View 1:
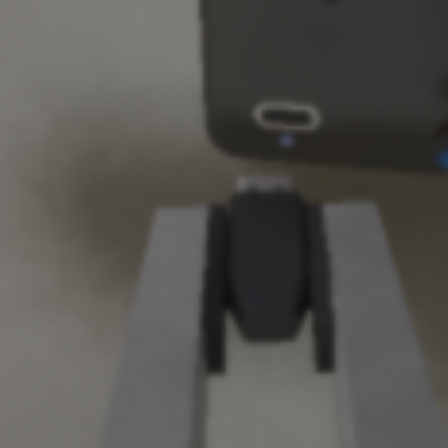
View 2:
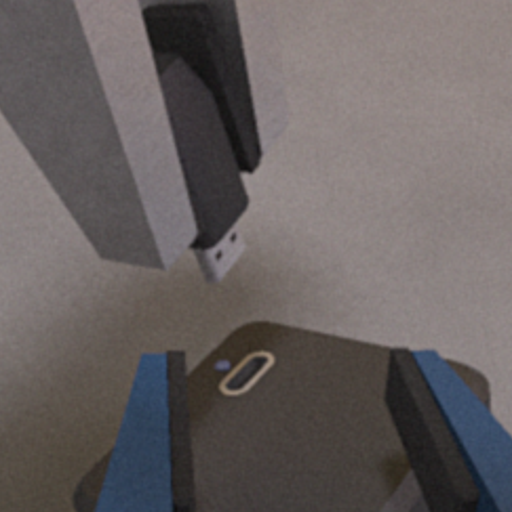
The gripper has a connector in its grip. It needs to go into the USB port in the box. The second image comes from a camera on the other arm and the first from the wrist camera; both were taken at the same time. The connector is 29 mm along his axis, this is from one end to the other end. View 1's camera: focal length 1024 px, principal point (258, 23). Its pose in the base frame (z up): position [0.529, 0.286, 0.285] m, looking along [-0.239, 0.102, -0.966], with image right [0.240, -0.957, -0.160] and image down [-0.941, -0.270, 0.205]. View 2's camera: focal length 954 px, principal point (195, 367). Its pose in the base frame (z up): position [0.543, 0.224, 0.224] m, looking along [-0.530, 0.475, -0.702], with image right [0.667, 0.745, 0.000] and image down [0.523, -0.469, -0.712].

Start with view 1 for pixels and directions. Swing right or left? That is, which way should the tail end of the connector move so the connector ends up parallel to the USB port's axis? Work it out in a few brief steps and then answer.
Leading end at (265, 181)
20 mm back along its center line: (267, 275)
If it were straight, that would be at (241, 273)
The difference has a component of 26.1 px right
At about 7.73 px/mm, that's 26.1 / 7.73 = 3.4 mm
Its tail end leans asin(3.4 / 20) = 10° that way, so its leading end points left
Answer: left

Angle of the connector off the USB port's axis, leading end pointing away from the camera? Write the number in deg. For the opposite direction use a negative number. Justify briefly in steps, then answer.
Leading end at (265, 181)
20 mm back along its center line: (267, 275)
If it were straight, that would be at (241, 273)
The difference has a component of 4.1 px towards the camera
At about 5.9 px/mm, that's 4.1 / 5.9 = 0.7 mm
Its tail end leans asin(0.7 / 20) = 2° that way, so its leading end points away from the camera
Answer: +2

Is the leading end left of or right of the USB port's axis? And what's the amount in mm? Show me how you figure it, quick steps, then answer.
Leading end at (265, 181), USB port at (287, 116)
Gap along the axis ≈ 17.8 mm
Pushed straight in, it lands at (282, 115)
Its miss has a component of 4.6 px left
Scale that way ≈ 6.18 px/mm
Offset = 4.6 / 6.18 = 0.7 mm
Answer: left, 0.7 mm
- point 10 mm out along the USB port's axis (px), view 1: (278, 152)
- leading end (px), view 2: (225, 264)
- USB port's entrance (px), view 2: (247, 373)
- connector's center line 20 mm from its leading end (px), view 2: (176, 138)
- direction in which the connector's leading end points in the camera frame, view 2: [0.32, 0.69, 0.65]
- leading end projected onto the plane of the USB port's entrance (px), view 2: (250, 370)
